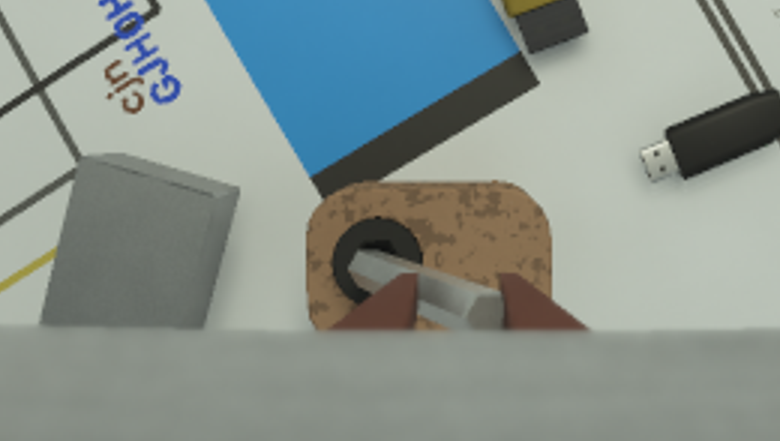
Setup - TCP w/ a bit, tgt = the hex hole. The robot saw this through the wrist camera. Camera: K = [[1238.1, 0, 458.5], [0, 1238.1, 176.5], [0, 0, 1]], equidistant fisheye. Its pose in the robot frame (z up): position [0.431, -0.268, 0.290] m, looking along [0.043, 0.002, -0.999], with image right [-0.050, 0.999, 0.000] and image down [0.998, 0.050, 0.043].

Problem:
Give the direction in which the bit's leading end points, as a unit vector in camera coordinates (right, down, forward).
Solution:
[-0.34, -0.04, 0.94]
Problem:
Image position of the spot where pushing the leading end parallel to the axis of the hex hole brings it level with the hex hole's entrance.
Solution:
(371, 260)
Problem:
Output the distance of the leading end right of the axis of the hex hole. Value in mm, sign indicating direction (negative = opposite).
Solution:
-1.0
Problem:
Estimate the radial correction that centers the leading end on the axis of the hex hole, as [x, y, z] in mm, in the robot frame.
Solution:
[0.6, 1.0, 0.0]
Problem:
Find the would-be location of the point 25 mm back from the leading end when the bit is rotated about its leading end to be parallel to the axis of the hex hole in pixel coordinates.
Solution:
(355, 285)
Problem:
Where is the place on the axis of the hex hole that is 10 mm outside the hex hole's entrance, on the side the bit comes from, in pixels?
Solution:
(373, 269)
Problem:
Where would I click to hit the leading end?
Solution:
(366, 268)
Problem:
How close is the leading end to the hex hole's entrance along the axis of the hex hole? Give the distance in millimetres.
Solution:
Hard to tell from nearly end-on: probably 0 to 16 mm. A side view would help.
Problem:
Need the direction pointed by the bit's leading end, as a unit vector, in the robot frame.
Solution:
[0.02, -0.34, -0.94]
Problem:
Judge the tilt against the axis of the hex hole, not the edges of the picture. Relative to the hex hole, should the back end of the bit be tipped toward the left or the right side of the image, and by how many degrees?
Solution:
Toward the left side, 19.8 degrees
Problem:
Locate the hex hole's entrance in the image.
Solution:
(376, 263)
